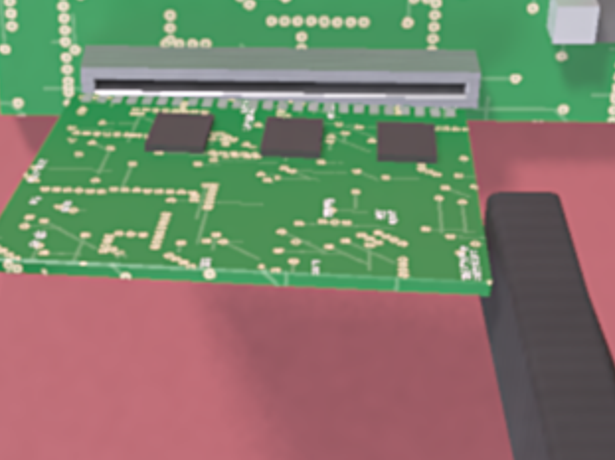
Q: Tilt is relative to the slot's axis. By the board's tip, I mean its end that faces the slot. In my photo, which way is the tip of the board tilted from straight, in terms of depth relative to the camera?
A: Away from the camera

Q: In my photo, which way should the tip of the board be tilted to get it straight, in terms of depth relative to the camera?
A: Toward the camera

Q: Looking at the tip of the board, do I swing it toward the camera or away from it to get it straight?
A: Toward

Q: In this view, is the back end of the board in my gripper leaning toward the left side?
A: Yes

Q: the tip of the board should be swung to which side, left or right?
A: left

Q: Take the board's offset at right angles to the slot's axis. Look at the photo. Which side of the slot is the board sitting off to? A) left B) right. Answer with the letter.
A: A

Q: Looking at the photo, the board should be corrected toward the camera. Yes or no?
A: No

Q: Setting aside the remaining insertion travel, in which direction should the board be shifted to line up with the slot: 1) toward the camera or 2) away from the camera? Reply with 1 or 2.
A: 2

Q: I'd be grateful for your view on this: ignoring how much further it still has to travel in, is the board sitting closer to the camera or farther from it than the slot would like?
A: closer
